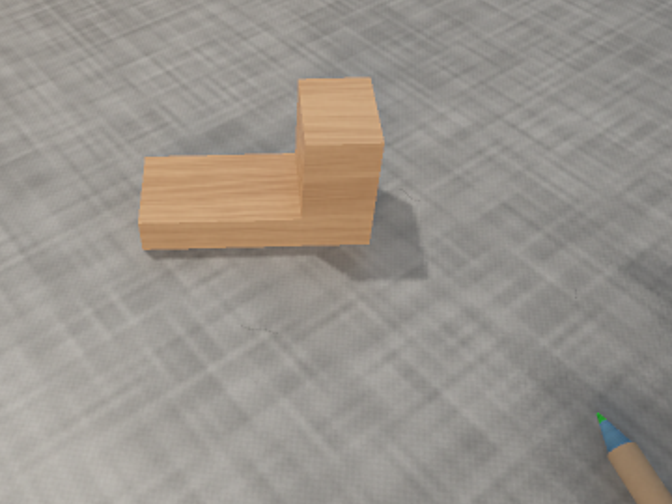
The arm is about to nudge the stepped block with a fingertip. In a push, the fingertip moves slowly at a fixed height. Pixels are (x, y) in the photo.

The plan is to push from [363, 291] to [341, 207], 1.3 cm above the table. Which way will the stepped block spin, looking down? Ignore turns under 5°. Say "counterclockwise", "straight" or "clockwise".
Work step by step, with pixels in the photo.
In the photo, it goes mostly up.
The center of mass is at [288, 178]. Projected to the push's height, it's at [287, 184].
The push's line passes right of the center of mass.
Pushing up, right of the center of mass, turns it counterclockwise.
Answer: counterclockwise
